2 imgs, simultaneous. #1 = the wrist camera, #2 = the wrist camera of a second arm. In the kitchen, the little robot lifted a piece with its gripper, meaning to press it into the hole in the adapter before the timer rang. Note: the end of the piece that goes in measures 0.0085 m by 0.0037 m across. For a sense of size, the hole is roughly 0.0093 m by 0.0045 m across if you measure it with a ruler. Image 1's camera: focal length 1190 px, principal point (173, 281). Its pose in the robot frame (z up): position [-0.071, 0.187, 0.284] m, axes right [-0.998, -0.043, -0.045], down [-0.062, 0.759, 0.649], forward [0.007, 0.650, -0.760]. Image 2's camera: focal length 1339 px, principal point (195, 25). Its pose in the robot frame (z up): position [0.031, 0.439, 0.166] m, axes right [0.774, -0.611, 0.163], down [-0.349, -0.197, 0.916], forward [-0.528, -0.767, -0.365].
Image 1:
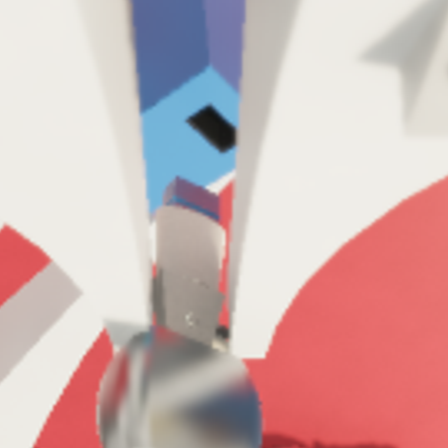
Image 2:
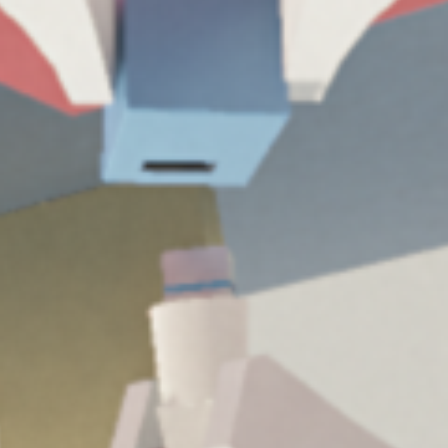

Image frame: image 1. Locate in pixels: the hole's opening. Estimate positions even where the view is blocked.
(215, 129)
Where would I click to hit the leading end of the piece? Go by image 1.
(192, 191)
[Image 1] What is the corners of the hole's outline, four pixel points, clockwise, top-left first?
(187, 120), (209, 106), (243, 138), (222, 151)
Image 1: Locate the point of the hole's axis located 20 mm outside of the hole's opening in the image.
(223, 213)
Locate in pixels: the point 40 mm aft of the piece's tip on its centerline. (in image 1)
(181, 401)
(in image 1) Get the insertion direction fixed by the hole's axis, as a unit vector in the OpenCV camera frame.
[-0.03, -0.74, 0.67]
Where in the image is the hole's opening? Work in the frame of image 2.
(178, 167)
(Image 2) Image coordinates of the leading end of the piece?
(197, 253)
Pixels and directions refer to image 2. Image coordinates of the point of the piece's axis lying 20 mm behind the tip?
(205, 408)
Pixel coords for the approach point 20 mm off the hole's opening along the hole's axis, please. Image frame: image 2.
(181, 313)
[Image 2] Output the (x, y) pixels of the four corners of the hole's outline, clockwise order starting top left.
(146, 160), (214, 162), (209, 173), (142, 171)
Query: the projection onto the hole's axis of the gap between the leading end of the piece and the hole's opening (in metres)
0.013 m
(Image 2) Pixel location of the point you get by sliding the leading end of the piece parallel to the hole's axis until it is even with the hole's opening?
(195, 157)
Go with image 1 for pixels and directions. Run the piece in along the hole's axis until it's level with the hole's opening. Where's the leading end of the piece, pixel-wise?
(189, 137)
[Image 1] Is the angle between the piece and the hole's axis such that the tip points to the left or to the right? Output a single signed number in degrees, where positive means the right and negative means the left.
5
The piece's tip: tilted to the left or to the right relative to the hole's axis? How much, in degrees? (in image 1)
Right, 5°
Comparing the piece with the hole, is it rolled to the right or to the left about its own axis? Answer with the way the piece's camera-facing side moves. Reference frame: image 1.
Left
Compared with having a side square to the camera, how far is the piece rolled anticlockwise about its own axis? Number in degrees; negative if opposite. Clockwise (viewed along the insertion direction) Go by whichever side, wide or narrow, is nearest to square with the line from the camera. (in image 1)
-29
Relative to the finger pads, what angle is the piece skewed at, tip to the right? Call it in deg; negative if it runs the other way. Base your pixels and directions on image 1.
3
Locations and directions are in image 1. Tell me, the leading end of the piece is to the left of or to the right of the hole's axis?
Left
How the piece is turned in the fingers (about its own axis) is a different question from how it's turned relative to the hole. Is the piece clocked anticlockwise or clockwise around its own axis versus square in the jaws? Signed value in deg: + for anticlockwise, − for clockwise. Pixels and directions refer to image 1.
-32
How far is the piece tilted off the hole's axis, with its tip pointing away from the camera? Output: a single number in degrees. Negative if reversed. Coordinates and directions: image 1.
-3
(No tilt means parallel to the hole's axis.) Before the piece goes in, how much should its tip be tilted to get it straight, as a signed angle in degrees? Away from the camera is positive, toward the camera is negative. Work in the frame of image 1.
+3°
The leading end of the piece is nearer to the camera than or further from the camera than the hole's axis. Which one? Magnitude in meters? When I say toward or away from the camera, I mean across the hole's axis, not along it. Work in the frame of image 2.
Nearer, 0.004 m
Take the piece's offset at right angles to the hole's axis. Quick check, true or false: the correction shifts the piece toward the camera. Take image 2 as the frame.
False
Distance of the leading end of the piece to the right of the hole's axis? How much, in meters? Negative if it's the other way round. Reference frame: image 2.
0.002
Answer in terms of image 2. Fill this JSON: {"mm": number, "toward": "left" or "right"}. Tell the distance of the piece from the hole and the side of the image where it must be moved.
{"mm": 2, "toward": "left"}
